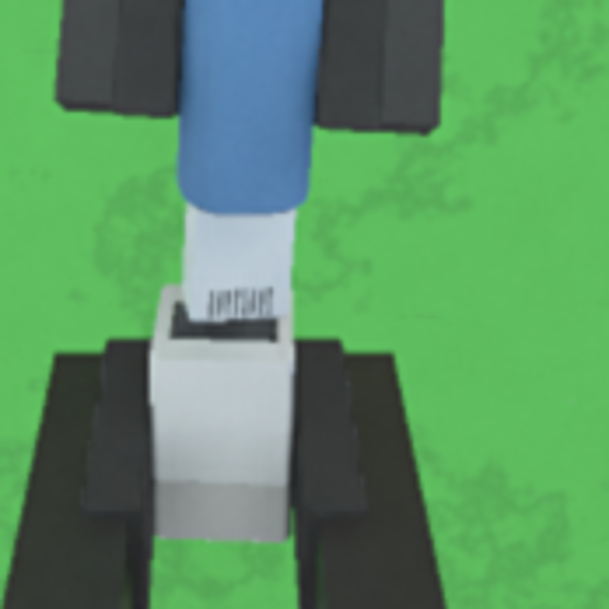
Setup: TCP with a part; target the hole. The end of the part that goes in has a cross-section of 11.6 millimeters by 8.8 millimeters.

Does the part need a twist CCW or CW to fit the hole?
It needs a 12.8° twist CW.
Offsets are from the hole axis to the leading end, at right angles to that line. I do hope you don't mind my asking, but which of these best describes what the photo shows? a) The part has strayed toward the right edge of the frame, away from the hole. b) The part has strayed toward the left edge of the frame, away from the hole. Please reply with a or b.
a
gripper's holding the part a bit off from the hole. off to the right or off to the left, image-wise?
to the right
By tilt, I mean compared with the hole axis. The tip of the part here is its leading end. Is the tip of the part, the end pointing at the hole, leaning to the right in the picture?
No
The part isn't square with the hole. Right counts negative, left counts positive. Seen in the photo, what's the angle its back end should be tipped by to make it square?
2.9°
